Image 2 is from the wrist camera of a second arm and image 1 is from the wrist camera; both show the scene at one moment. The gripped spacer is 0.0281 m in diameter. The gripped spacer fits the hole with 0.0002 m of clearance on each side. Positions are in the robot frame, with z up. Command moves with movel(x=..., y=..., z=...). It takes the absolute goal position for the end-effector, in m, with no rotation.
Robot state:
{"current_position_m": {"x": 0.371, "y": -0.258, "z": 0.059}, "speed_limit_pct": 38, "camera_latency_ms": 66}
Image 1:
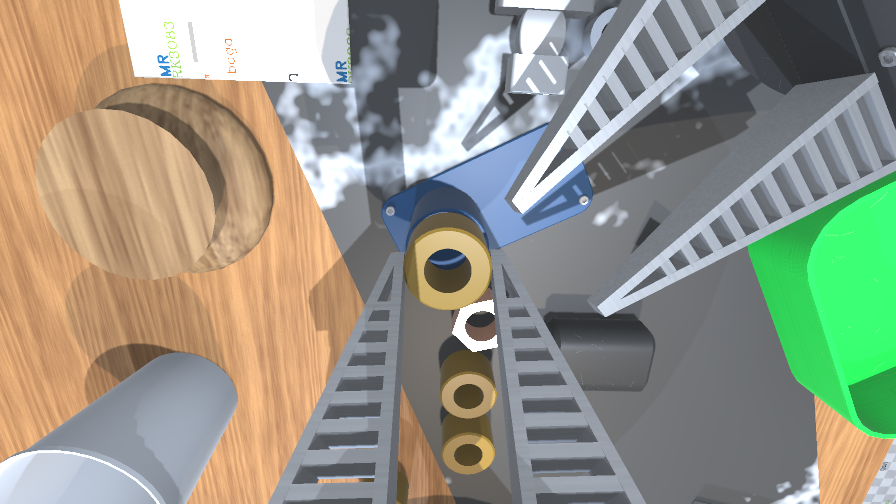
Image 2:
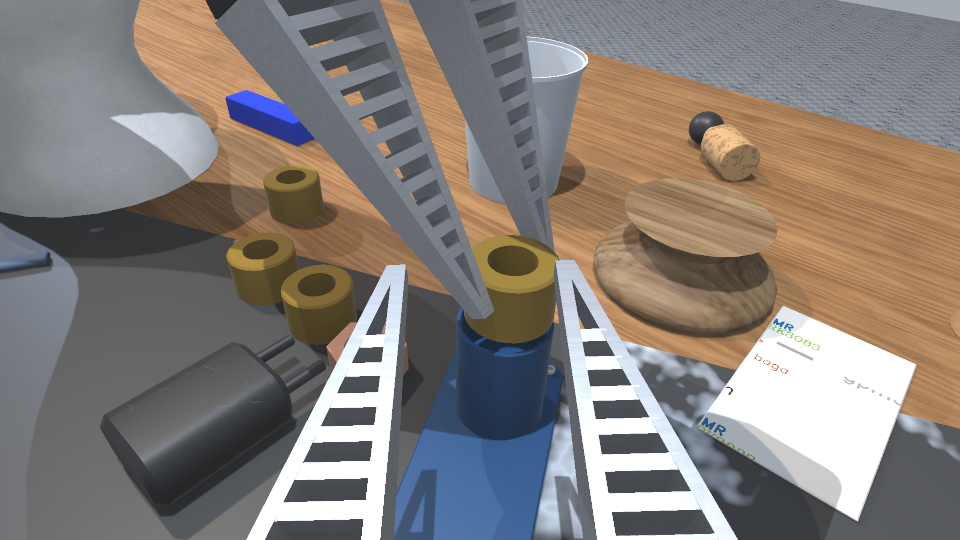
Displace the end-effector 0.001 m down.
movel(x=0.371, y=-0.258, z=0.058)
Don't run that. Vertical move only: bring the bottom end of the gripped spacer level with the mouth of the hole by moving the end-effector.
movel(x=0.371, y=-0.258, z=0.055)
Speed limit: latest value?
38%
